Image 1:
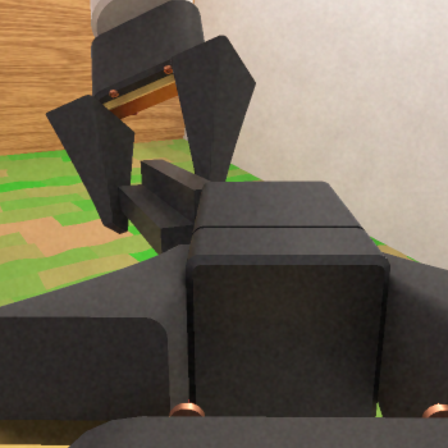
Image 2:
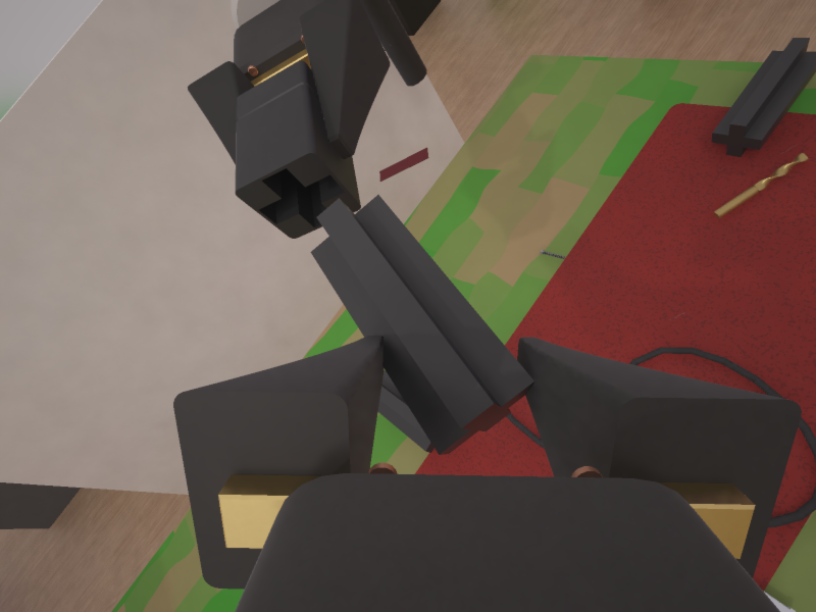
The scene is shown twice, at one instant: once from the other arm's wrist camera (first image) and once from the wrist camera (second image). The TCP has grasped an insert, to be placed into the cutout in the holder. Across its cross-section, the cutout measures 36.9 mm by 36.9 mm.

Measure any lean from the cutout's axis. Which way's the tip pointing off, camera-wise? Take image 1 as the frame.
Toward the camera.
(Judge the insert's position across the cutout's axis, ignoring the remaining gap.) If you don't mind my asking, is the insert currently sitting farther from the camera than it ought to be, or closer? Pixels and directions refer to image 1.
farther
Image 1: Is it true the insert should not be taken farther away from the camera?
Yes
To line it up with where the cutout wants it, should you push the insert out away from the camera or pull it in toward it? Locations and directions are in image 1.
Pull in
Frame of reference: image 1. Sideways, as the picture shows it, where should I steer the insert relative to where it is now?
Further right
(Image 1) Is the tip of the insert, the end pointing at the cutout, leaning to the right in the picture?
Yes
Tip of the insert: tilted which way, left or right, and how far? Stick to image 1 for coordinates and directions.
21.3° to the right
